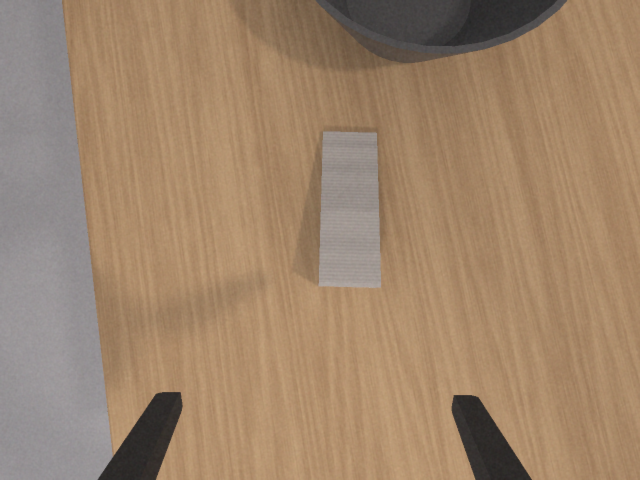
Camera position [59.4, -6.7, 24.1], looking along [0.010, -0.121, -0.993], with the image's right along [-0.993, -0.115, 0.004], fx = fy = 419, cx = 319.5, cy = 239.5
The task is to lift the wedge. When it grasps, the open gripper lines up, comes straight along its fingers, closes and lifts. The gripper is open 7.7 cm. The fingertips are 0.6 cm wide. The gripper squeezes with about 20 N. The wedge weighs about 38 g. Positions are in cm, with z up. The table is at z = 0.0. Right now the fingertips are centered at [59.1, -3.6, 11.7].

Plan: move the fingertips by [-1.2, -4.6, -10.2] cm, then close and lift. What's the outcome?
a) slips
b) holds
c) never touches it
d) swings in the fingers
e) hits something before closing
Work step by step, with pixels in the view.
Open fingertips: [277, 265] and [420, 267]
Their height above the table: 1.5 cm
Way in: clear.
The fingers overlap it by 1.4 cm from their tips.
Width at the pads: 3.1 cm
Once gripped, the pads press on it head-on.
Weight: about 38 g
Center of mass: [348, 226]
The pads can hold that.
Answer: b
